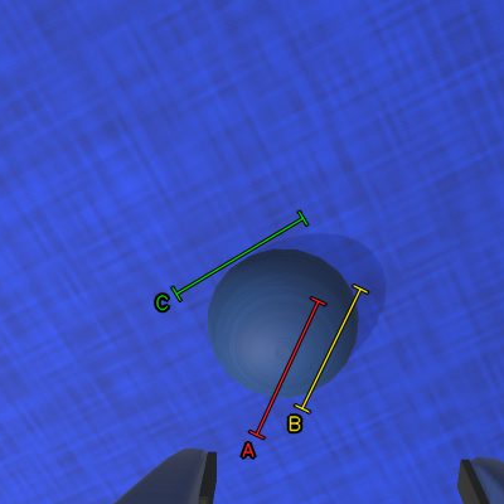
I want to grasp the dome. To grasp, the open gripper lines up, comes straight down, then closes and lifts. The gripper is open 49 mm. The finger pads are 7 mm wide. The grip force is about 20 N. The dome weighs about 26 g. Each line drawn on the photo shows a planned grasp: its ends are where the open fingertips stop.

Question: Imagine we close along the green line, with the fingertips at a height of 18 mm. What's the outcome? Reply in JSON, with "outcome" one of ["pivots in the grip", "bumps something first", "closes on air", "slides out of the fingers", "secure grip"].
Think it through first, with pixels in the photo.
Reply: Open fingertips: (176, 294) and (303, 218)
Way in: clear.
Between the pads: nothing. They close 9 mm to the side of it.
Answer: {"outcome": "closes on air"}
